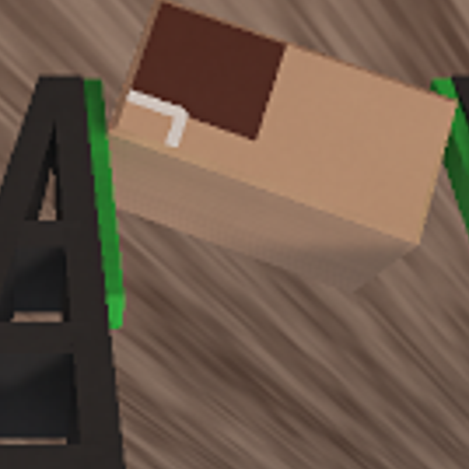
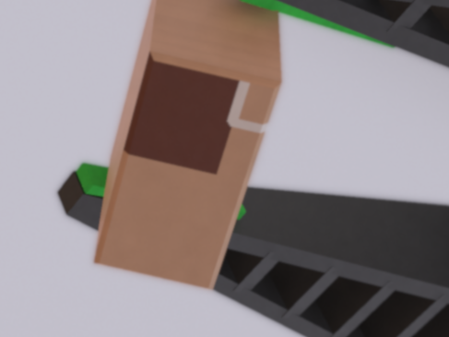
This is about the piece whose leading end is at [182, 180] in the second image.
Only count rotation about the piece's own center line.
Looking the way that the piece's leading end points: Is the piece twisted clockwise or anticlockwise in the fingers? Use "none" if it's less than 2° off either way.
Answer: clockwise

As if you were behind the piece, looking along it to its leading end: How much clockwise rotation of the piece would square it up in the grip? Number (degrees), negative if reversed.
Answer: -20

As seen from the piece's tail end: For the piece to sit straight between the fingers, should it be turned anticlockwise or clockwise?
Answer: anticlockwise

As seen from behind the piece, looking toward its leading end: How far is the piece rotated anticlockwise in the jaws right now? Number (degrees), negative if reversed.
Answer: -20
